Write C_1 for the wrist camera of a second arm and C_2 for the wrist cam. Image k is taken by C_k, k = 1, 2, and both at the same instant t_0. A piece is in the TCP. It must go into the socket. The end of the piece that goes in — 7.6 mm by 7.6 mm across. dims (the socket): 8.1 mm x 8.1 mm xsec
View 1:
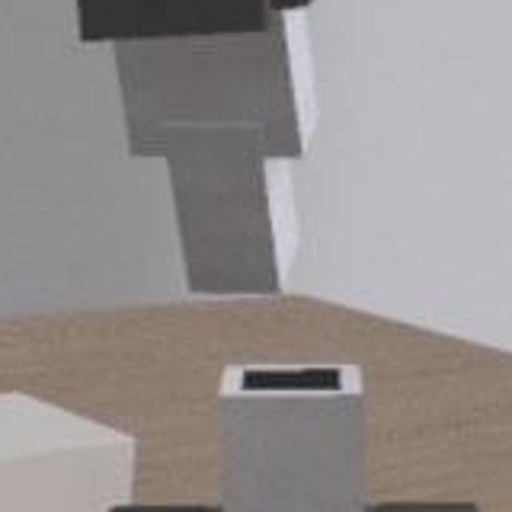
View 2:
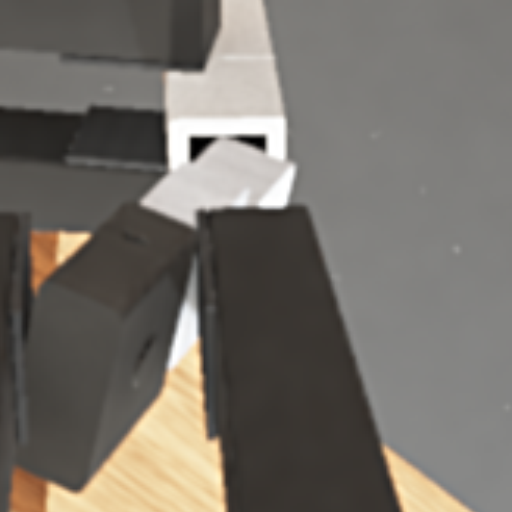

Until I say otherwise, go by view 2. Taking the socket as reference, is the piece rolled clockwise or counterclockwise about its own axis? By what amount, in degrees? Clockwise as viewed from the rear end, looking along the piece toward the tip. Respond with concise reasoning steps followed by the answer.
Across its tip, its midline runs from (214, 168) to (287, 197)
Matched to the socket, that would run from (214, 175) to (288, 189)
So it's rolled about 12° clockwise
Answer: 12 deg clockwise

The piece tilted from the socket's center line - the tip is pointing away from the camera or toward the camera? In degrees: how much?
9 deg away

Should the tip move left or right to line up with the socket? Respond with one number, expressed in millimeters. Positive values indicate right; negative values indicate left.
-2.0

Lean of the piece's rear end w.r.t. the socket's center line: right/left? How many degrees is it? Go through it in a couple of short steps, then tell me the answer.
Tip at (250, 182)
30 mm back along its center line: (117, 328)
If it were straight, that would be at (279, 375)
The difference has a component of 154.7 px left
At about 12.5 px/mm, that's 154.7 / 12.5 = 12.4 mm
Its rear end leans asin(12.4 / 30) = 24° that way, so its tip points right
Answer: 24 deg left

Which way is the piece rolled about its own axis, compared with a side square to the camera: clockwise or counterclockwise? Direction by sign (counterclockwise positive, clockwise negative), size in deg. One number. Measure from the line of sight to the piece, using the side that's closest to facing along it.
25

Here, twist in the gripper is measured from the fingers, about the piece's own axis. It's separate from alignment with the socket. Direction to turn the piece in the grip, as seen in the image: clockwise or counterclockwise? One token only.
counterclockwise

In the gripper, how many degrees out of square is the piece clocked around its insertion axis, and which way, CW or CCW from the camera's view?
13° CW

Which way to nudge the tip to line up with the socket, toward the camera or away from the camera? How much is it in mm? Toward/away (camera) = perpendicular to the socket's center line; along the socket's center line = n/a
3.4 mm away

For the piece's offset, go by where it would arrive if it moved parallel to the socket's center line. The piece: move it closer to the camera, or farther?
Farther
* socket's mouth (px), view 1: (291, 379)
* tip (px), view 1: (245, 268)
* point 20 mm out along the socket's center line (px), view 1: (287, 133)
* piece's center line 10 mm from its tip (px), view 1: (229, 163)
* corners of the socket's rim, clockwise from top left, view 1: (243, 369), (340, 368), (341, 389), (240, 391)
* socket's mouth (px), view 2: (228, 168)
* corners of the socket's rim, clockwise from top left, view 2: (187, 134), (268, 132), (267, 202), (188, 204)
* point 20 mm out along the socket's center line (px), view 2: (242, 280)
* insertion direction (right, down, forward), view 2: [0.01, -0.40, 0.92]
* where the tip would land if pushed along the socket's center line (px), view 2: (244, 136)
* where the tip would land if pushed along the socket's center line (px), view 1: (247, 375)
